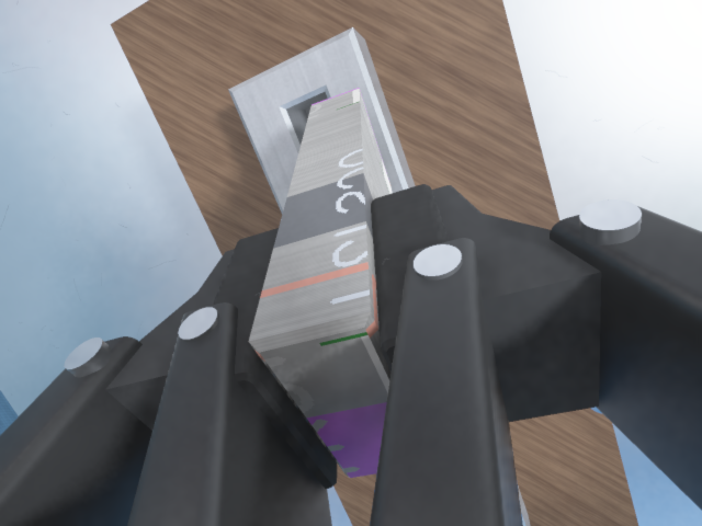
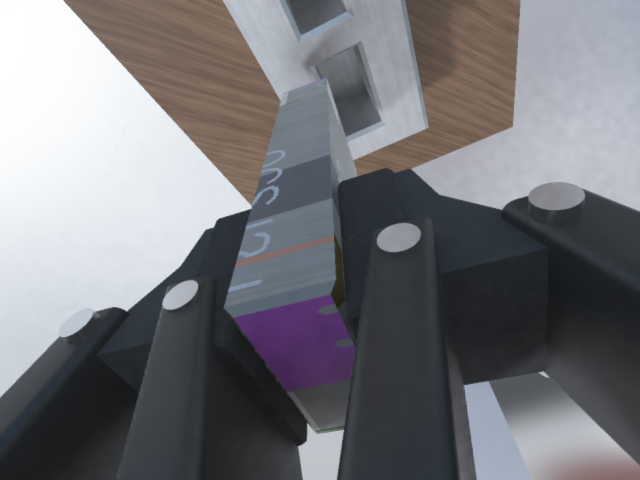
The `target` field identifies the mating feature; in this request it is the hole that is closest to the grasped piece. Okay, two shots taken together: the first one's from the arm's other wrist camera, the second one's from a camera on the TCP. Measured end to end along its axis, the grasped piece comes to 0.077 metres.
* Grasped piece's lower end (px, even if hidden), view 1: (353, 147)
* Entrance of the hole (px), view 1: (322, 148)
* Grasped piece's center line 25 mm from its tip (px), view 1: (354, 192)
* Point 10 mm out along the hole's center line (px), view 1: (312, 151)
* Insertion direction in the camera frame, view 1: [0.21, -0.33, 0.92]
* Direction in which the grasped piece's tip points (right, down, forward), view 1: [0.01, -0.60, 0.80]
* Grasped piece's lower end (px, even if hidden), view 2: (321, 132)
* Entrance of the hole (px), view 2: (351, 98)
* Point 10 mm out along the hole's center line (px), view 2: (360, 118)
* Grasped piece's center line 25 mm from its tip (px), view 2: (322, 173)
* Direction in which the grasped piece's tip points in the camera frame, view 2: [0.01, -0.60, 0.80]
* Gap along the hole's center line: 12.3 mm
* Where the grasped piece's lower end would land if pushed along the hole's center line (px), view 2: (313, 106)
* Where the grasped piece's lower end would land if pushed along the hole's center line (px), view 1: (362, 143)
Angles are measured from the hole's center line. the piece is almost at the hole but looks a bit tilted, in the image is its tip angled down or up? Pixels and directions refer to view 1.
its tip is angled up.
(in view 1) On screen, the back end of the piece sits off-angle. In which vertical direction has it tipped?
Down
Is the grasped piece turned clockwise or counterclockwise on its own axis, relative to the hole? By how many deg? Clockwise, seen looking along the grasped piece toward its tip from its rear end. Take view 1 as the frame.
4° clockwise
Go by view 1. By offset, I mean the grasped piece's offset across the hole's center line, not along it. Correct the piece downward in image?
Yes
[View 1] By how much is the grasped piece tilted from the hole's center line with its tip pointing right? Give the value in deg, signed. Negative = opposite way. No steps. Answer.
-11
